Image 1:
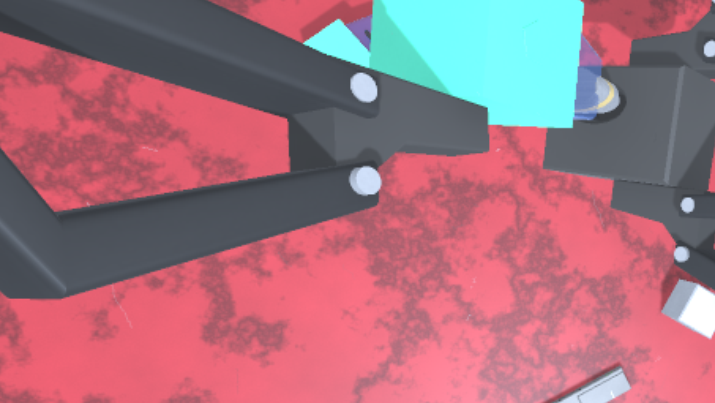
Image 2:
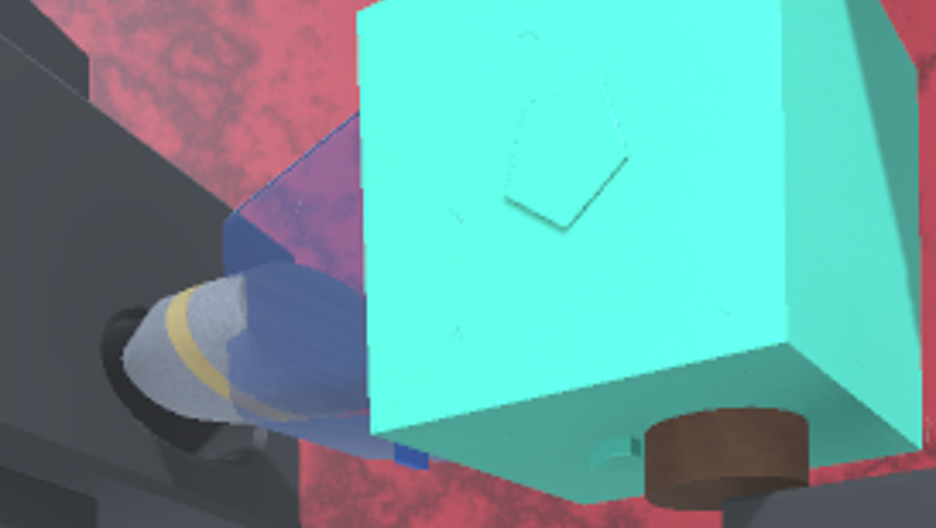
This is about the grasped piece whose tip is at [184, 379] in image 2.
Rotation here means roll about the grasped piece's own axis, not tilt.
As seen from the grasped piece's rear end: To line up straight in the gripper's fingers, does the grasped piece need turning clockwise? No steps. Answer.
no
